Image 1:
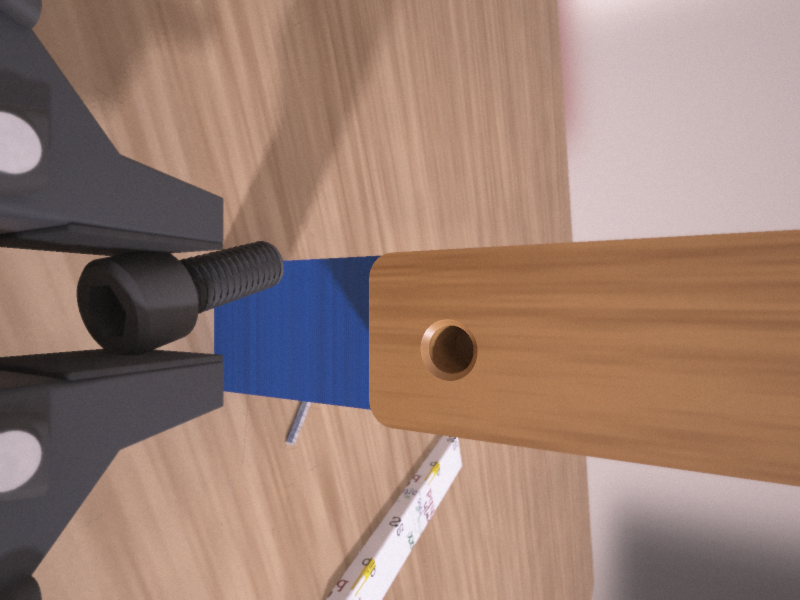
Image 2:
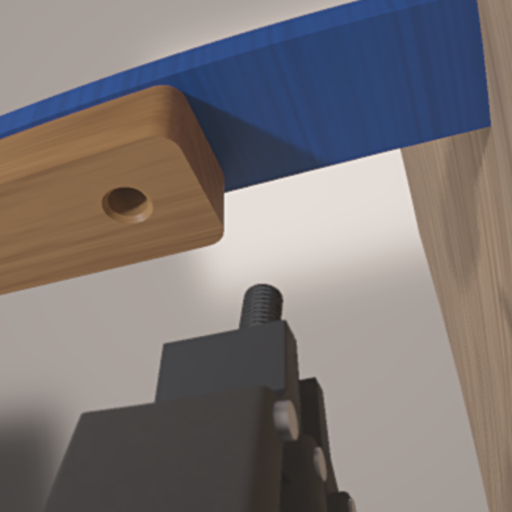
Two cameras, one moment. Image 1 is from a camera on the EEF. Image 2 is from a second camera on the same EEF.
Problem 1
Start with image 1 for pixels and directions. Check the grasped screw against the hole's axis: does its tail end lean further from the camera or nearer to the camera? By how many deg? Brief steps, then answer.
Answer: If it were straight, the grasped screw would be seen about 44° from end-on
It's seen about 42° from end-on
Its tail end leans 44 - 42 = 2° nearer to the camera, so its tip points further from the camera
=> Nearer, 2 degrees
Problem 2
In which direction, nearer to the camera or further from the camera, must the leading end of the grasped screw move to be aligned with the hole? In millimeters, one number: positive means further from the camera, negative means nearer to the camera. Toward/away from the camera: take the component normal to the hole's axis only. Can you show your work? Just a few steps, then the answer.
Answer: Image 1: tip at (266, 263), hole at (448, 350)
Image 2: tip at (263, 298), hole at (127, 205)
Let g be the gap along the axis, d the offset away from image 1's camera, and s the offset downward in image 1
s ≈ -15.4 mm
In image 1 it looks 26.4 mm out along the axis: 0.4 g + 0.89 d + 0.2 s = 26.4
In image 2 it looks 13.8 mm out along the axis: 0.72 g - 0.38 d - 0.58 s = 13.8
Solving: g = 19.6 mm, d = 24.3 mm
=> -24.3
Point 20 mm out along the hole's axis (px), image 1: (392, 361)
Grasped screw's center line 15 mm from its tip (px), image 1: (195, 285)
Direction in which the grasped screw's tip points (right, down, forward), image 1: [0.44, -0.27, 0.86]
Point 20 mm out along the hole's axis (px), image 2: (116, 281)
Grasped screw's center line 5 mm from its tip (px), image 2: (261, 315)
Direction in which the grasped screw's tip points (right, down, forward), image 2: [0.11, -0.55, 0.83]
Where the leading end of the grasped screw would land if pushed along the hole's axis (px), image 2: (260, 224)
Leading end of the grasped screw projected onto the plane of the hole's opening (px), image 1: (336, 270)
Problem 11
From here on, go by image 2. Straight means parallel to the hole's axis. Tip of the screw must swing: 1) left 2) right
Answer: 1
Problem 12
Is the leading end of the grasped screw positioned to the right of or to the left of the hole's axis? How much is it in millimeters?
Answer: Right, 28.3 mm
